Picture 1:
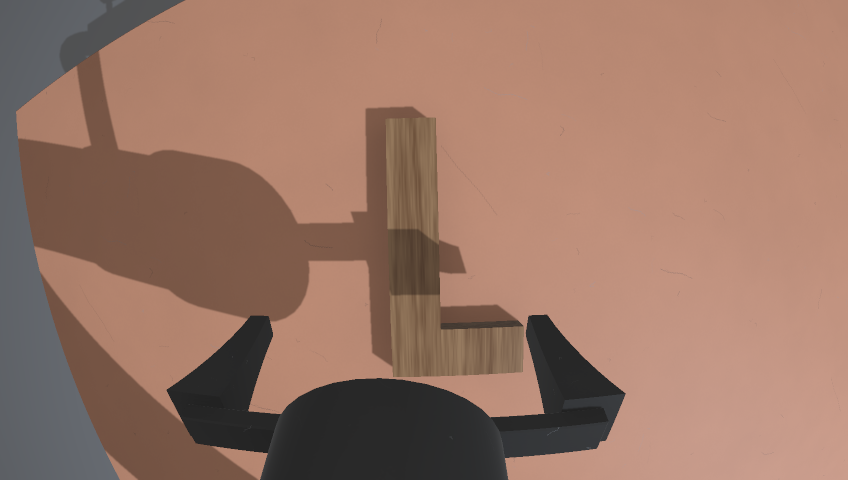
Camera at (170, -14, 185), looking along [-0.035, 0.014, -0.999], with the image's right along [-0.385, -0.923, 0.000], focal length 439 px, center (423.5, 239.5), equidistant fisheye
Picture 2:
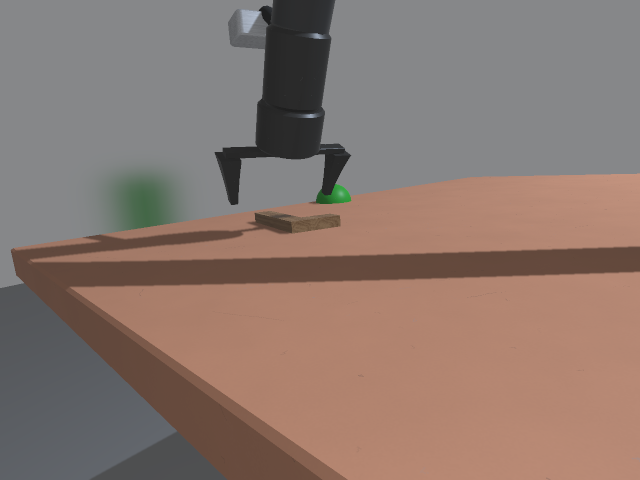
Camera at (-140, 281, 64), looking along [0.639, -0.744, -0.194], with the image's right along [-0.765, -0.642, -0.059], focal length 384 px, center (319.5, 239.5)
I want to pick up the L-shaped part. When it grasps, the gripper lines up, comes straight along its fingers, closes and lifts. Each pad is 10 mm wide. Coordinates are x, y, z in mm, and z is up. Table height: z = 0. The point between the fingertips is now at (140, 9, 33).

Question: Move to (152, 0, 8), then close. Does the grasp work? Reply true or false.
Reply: true

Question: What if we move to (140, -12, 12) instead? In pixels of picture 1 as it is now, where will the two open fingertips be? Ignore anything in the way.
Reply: (333, 295) and (562, 292)
